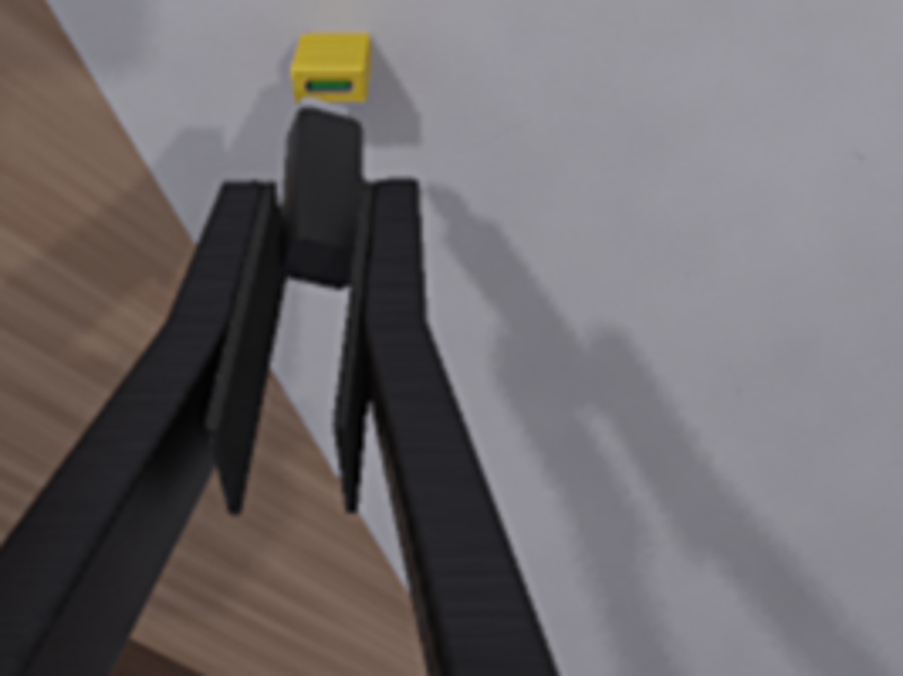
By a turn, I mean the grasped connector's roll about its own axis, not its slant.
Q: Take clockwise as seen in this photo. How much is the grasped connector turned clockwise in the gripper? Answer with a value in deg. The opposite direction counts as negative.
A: 24
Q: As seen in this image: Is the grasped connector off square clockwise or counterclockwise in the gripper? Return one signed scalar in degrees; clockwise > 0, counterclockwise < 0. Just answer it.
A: 24
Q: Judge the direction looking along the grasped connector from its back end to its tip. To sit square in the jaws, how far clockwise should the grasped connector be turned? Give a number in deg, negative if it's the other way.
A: -24
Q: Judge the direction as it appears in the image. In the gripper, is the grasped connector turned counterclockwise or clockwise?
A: clockwise
